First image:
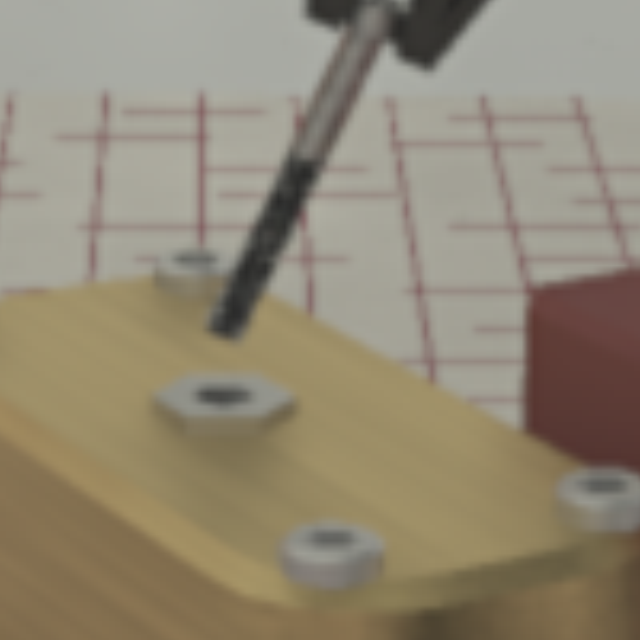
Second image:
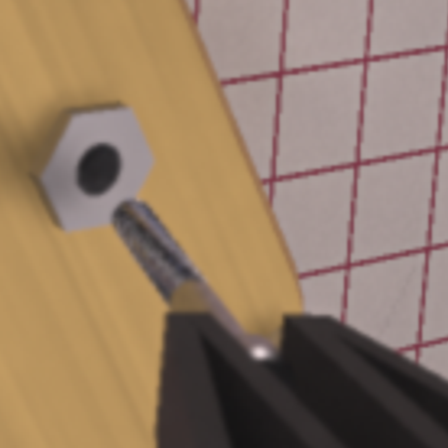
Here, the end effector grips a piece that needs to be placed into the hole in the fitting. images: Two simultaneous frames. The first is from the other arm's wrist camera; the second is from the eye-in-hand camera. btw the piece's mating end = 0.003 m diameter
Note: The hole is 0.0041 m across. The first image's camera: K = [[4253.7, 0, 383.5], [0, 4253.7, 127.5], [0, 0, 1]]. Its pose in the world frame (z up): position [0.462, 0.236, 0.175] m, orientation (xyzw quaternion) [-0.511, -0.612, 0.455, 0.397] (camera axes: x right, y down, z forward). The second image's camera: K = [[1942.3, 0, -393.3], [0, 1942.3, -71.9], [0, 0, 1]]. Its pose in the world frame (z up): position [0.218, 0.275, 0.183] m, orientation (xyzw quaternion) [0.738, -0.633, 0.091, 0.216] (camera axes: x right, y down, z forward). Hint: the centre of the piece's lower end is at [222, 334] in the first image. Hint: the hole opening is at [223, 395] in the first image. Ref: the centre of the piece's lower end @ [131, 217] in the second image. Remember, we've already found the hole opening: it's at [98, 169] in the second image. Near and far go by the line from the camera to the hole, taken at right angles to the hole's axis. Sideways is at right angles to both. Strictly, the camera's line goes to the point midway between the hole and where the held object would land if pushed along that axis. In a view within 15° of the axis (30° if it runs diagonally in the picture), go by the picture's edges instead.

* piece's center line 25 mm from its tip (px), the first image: [373, 17]
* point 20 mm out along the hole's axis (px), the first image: [227, 118]
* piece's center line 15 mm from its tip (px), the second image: [196, 305]
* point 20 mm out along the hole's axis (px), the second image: [301, 270]
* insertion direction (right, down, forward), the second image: [-0.41, -0.20, 0.89]
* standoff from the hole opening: 4 mm
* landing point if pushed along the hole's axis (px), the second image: [98, 200]
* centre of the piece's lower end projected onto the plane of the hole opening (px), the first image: [221, 384]
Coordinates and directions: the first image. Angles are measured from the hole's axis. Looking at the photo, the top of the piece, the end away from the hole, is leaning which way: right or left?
right
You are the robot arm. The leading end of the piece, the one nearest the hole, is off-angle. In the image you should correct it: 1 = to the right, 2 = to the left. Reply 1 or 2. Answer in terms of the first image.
1
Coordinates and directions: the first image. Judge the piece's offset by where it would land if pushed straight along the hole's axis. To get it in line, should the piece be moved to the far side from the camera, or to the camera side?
To the camera side, 2 mm.
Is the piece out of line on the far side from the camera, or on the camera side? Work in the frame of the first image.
On the far side from the camera, 2 mm.
